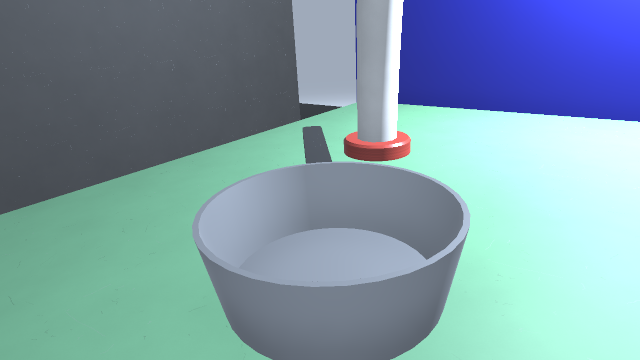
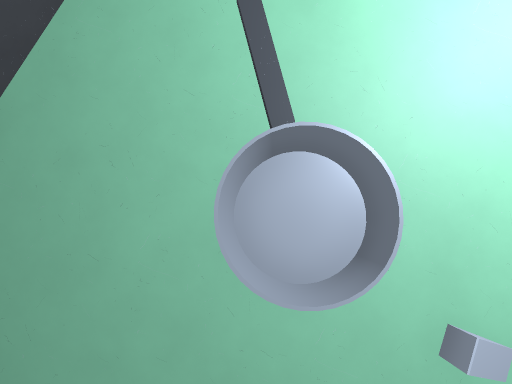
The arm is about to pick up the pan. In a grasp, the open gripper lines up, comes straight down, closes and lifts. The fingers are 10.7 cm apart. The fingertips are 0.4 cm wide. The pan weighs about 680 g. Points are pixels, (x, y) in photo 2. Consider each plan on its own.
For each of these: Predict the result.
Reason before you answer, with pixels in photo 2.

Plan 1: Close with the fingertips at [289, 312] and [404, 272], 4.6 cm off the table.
Way in: clear.
The fingers overlap it by 1.2 cm from their tips.
They meet a corner or a slope.
That's too steep for friction to hold.
Answer: It slips out as the fingers close.

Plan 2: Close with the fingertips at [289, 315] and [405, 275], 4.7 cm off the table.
Way in: clear.
The fingers overlap it by 1.1 cm from their tips.
They only catch its edge, so the first finger pushes it aside.
Answer: A finger catches its edge, and pushes it aside.
